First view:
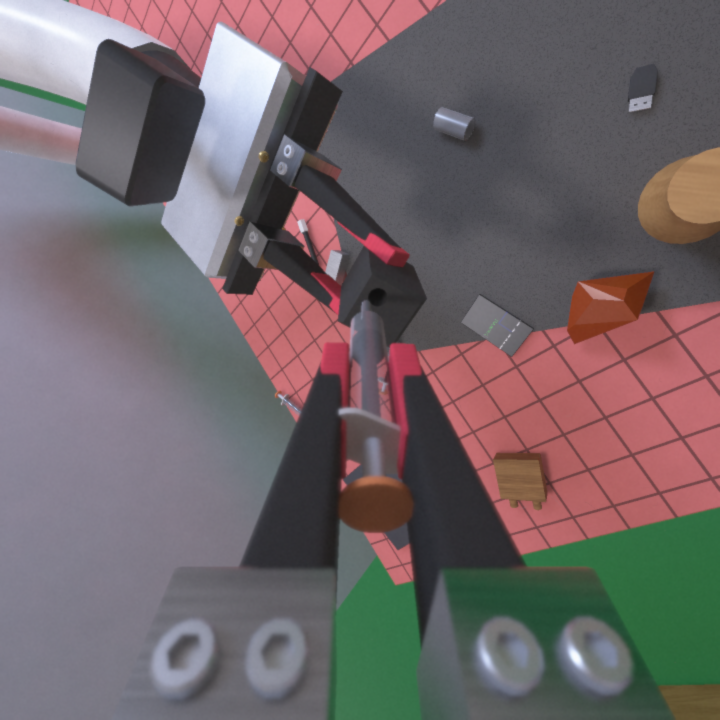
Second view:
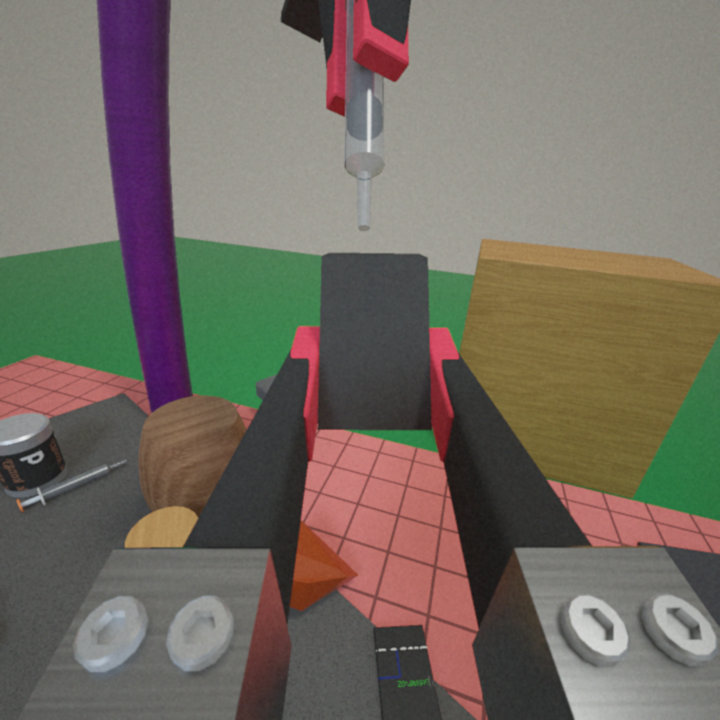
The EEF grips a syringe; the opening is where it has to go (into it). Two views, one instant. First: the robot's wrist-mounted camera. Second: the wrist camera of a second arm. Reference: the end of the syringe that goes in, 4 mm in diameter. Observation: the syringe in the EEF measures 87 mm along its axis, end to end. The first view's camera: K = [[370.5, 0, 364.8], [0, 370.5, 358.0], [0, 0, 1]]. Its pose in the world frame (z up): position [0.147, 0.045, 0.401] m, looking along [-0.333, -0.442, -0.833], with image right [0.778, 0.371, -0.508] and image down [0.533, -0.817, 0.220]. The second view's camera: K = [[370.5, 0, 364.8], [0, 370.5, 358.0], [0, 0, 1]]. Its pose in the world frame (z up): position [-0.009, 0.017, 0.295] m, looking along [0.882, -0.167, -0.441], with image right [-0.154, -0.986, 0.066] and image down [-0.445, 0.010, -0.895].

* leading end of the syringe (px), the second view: (364, 228)
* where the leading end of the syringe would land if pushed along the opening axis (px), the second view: (363, 256)
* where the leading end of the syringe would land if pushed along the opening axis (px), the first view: (365, 296)
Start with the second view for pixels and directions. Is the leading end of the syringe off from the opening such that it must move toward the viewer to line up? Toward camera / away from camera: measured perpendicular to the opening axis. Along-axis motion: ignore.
no
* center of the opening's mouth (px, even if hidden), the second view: (356, 263)
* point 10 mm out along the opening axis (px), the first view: (379, 307)
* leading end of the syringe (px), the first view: (366, 304)
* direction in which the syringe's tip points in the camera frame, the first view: [-0.02, -0.52, 0.85]
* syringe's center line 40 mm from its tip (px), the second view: (364, 93)
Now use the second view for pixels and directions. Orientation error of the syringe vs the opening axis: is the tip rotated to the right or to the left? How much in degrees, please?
0 degrees
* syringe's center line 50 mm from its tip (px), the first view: (369, 382)
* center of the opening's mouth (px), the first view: (377, 297)
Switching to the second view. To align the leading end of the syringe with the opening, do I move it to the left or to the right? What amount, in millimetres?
left, 2 mm
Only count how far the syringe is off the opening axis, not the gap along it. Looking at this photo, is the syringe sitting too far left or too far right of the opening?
It's sitting too far right.
